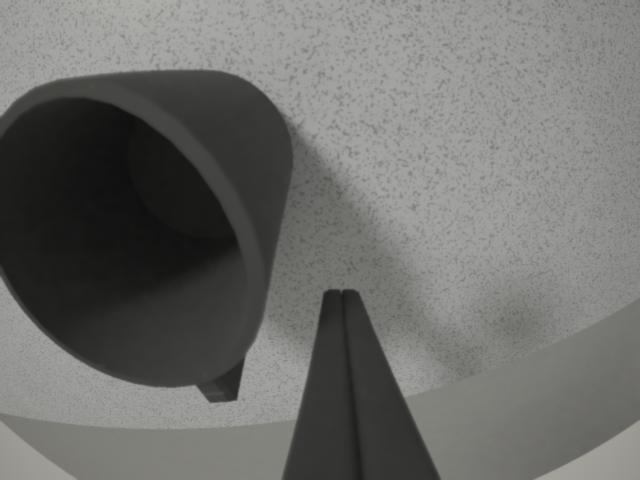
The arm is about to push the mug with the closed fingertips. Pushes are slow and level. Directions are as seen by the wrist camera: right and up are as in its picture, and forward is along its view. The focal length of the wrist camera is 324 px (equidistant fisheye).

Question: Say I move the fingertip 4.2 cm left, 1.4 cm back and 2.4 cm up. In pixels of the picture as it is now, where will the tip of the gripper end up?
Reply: (206, 222)

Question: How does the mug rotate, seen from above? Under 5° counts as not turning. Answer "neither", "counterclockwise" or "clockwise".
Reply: counterclockwise
